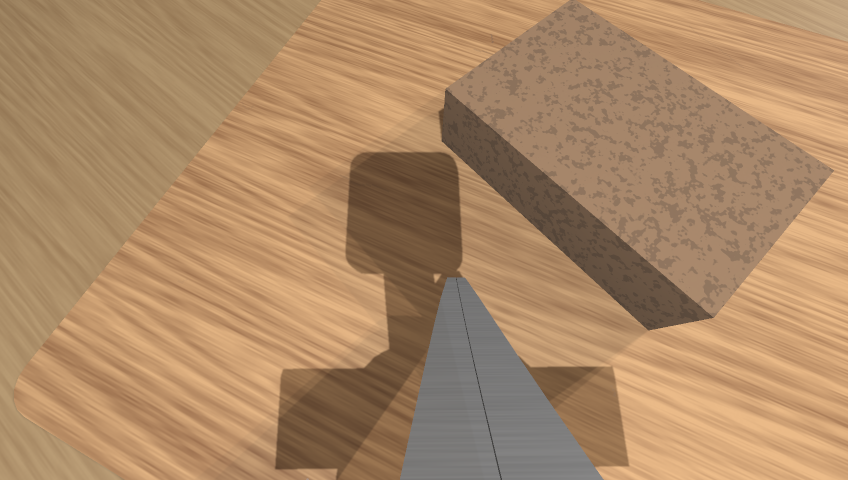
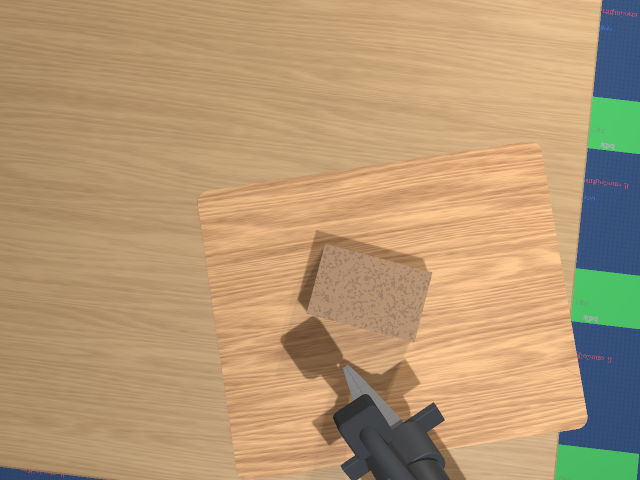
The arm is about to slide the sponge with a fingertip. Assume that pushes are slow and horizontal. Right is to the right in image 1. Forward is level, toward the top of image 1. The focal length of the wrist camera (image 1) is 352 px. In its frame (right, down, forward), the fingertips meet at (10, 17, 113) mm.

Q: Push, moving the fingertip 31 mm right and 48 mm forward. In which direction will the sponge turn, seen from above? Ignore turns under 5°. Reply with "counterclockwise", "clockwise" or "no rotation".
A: clockwise

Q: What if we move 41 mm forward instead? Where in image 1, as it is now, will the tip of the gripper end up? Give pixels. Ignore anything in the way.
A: (451, 180)

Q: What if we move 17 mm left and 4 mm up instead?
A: (402, 291)
